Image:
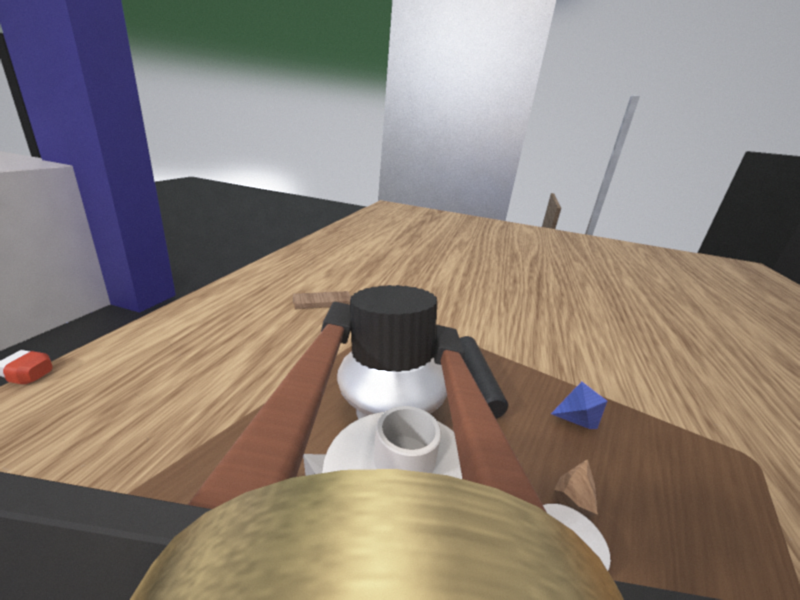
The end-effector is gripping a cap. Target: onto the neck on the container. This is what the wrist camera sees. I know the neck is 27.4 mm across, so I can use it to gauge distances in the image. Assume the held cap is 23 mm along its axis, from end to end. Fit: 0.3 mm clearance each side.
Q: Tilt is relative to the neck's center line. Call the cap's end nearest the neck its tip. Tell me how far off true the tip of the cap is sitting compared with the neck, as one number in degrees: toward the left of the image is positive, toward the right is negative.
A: -6°
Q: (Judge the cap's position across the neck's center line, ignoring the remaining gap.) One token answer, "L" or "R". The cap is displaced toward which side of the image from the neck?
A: L
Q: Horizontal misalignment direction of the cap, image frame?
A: left
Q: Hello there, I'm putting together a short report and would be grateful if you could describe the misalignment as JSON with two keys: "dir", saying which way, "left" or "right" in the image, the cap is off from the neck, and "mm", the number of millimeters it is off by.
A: {"dir": "left", "mm": 10.5}
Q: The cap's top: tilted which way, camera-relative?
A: Away from the camera.
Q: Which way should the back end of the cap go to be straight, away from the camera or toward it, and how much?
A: Toward the camera, 6 degrees.
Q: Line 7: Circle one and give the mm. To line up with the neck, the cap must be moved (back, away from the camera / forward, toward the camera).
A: Forward, toward the camera, 9.4 mm
